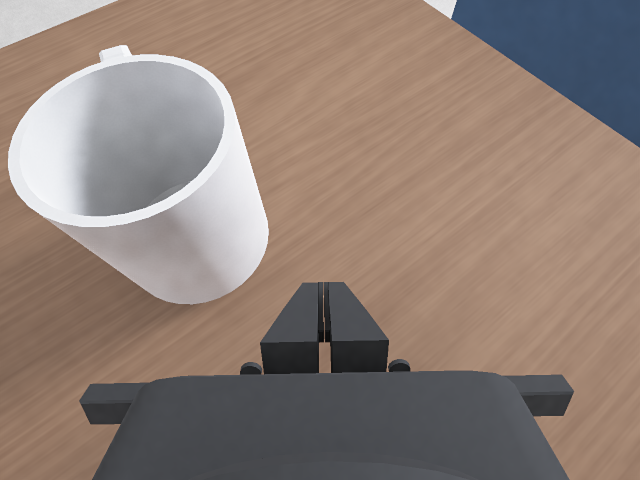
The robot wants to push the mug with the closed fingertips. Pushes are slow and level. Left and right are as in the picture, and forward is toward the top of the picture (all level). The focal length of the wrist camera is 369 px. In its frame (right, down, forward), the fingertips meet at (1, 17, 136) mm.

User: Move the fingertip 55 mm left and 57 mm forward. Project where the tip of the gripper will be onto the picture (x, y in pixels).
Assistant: (197, 164)

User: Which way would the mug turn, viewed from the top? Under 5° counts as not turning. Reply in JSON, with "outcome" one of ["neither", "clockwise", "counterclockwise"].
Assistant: {"outcome": "counterclockwise"}
